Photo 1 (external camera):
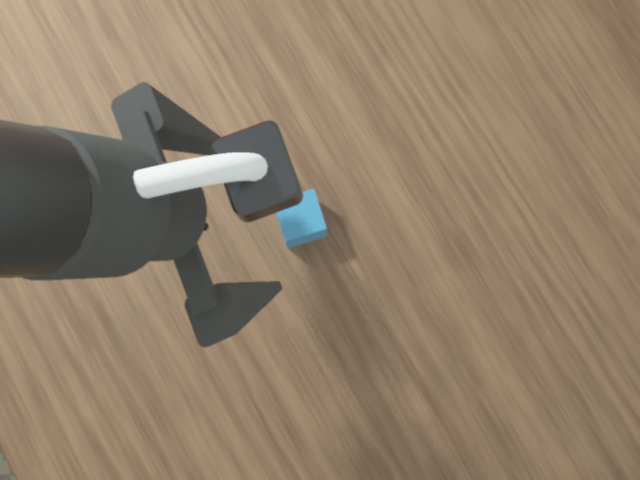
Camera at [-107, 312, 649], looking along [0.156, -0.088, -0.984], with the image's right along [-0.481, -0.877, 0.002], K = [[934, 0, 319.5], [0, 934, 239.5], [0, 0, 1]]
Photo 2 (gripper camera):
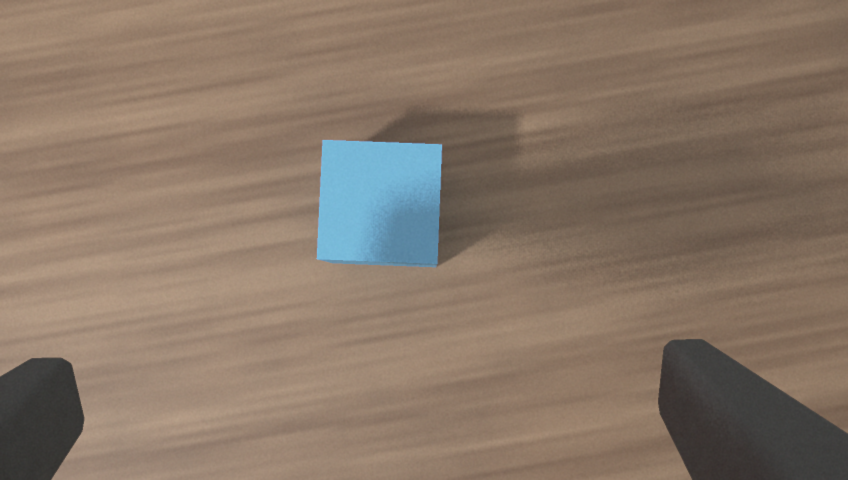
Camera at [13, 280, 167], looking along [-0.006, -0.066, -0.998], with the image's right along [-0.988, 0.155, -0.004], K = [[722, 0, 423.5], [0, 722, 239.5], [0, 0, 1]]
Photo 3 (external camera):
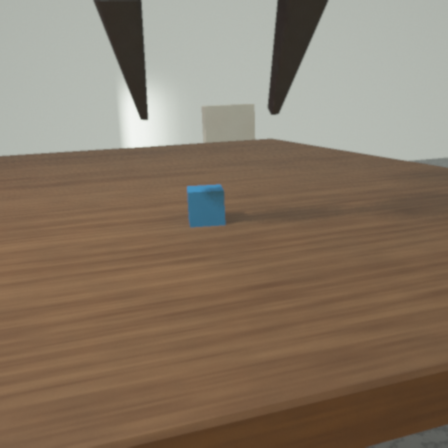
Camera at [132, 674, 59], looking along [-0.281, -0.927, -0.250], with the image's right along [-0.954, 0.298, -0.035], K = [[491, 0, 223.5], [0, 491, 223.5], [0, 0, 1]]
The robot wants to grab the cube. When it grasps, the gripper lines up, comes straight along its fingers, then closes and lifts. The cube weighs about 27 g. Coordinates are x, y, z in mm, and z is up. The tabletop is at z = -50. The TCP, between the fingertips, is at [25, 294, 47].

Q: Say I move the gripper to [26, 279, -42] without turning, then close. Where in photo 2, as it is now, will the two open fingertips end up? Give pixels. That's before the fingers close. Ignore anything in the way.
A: [218, 298] and [551, 288]

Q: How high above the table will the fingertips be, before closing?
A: 8 mm

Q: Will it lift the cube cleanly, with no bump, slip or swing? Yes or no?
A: No
